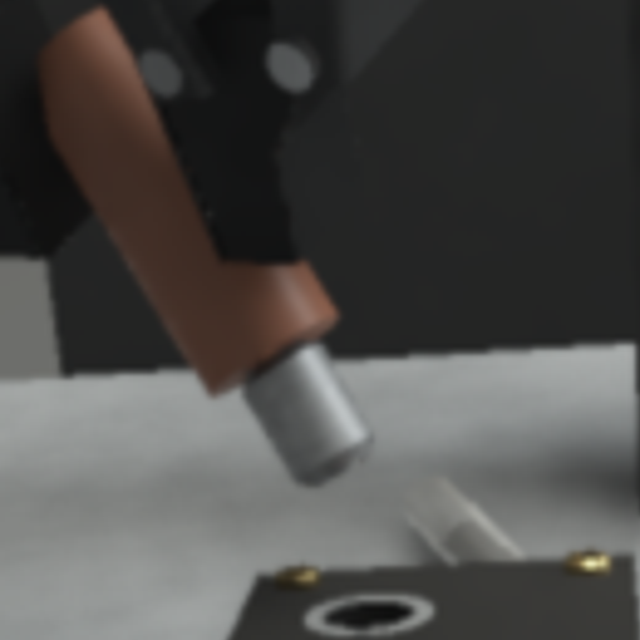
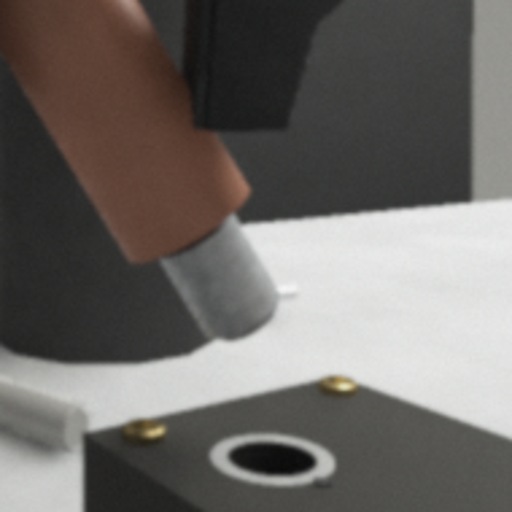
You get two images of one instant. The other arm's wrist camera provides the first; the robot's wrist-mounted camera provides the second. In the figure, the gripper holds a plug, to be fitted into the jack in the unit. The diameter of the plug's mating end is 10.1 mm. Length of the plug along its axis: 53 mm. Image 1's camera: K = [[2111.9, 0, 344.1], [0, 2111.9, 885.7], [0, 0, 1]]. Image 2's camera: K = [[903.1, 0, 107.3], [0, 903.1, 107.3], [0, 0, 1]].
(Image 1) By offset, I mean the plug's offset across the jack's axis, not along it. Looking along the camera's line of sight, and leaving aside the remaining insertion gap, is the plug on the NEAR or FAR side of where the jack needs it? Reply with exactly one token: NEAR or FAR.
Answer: FAR
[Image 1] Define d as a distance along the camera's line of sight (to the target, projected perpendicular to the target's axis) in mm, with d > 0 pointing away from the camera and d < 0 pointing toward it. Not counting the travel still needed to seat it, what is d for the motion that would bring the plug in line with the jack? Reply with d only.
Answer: -2.2
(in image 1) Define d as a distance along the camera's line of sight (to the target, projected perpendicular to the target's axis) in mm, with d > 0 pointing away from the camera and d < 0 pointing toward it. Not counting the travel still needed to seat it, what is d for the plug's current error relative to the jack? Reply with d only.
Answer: 2.2
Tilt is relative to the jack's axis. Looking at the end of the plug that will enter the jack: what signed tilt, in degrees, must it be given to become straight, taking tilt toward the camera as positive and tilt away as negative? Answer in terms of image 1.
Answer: -17°
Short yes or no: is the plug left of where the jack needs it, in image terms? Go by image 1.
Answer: Yes
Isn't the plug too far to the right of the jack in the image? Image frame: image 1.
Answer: No
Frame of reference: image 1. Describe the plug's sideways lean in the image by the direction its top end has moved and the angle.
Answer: Left, 27°
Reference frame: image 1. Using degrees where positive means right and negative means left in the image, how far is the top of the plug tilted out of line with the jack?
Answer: -27°
